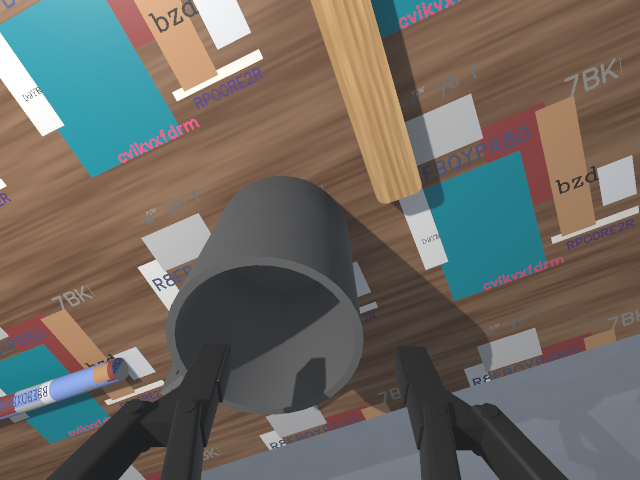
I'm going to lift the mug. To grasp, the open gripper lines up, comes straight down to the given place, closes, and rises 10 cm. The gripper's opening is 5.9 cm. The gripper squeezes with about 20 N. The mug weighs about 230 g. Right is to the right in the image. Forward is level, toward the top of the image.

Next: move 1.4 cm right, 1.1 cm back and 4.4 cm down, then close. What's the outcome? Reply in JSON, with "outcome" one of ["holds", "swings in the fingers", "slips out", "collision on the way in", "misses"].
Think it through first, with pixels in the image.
Open fingertips: [282, 309] and [408, 311]
Their height above the table: 6.9 cm
Way in: clear.
The fingers overlap it by 2.9 cm from their tips.
Width at the pads: 0.3 cm
Once gripped, the pads press on it head-on.
Weight: about 230 g
Center of mass: [269, 279], 4.1 cm horizontally from the middle of where it's gripped
The pads can hold that.
Answer: {"outcome": "holds"}
